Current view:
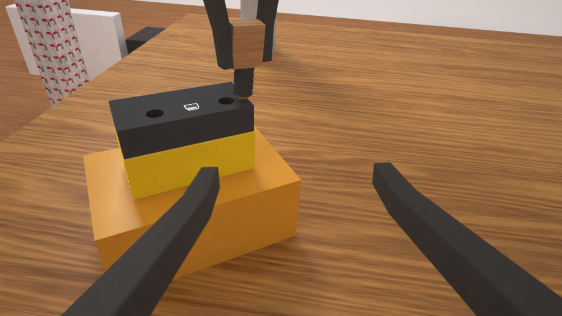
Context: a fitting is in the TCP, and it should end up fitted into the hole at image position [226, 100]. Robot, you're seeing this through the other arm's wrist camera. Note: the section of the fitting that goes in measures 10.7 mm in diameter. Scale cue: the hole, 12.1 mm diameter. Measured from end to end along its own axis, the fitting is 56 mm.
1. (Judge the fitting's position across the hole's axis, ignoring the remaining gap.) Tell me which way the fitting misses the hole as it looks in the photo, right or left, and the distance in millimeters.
Right, 12.1 millimeters
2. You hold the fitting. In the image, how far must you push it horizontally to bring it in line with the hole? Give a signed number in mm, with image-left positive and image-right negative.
+12.1 mm
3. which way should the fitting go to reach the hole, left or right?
left
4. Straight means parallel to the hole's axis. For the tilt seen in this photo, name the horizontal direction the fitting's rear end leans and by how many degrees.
Right, 3°
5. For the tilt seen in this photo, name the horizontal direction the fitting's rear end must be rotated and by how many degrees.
Left, 3°
